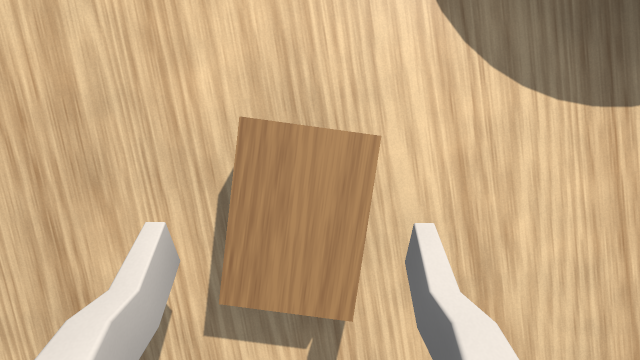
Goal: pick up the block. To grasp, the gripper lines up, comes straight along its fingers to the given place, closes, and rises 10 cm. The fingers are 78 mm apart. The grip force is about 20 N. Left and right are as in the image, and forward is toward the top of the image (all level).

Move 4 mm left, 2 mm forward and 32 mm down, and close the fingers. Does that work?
Yes.

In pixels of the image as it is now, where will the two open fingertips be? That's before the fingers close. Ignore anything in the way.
(192, 216) and (382, 217)
